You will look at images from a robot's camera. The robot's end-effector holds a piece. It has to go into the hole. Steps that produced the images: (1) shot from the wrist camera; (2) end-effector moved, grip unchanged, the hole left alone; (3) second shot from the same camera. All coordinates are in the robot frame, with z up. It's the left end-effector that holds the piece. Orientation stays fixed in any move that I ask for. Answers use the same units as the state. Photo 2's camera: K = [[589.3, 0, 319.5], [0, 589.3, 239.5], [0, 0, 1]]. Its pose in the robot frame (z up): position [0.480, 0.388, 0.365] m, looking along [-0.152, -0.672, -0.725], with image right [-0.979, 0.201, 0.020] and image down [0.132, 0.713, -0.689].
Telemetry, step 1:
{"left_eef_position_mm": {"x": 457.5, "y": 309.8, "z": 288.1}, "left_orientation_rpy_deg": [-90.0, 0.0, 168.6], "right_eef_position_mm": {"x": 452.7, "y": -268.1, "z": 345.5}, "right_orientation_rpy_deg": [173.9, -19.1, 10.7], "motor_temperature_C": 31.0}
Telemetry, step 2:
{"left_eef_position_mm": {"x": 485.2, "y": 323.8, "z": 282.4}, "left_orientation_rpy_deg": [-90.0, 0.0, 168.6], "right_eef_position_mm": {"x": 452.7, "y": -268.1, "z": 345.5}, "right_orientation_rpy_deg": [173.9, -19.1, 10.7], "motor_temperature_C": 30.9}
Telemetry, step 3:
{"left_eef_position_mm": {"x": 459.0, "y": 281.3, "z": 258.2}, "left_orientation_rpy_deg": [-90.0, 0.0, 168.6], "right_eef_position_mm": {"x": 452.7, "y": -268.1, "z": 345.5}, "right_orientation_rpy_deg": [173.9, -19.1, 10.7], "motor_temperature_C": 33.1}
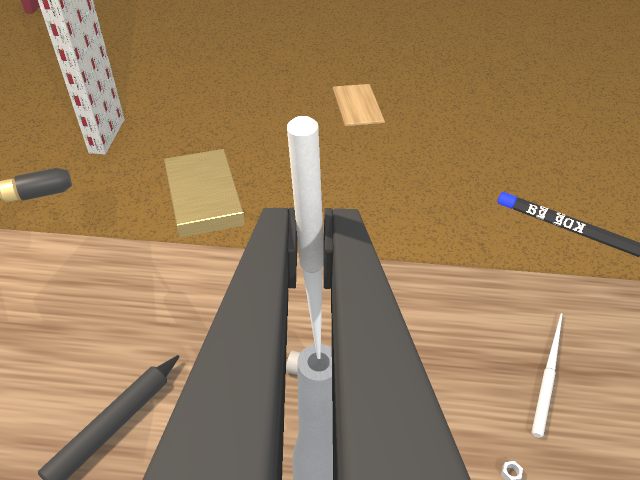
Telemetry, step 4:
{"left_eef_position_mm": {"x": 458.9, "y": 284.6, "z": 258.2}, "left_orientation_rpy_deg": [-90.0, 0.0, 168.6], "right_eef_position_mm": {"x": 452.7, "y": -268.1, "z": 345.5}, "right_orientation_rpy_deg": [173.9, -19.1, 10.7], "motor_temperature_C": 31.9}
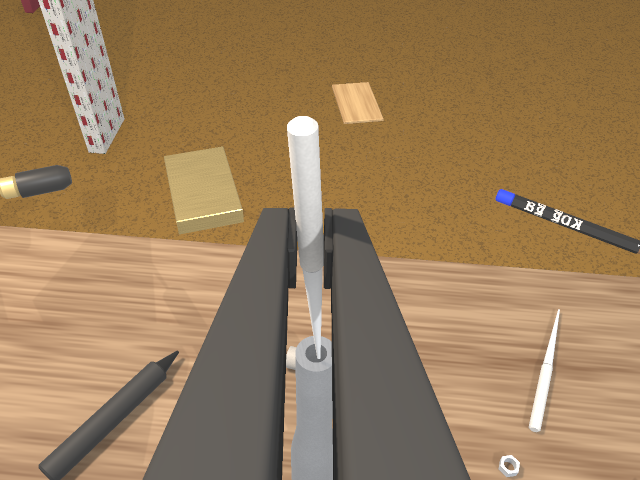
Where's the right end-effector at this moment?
{"x": 452.7, "y": -268.1, "z": 345.5}
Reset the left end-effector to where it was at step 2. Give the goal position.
{"x": 485.2, "y": 323.8, "z": 282.4}
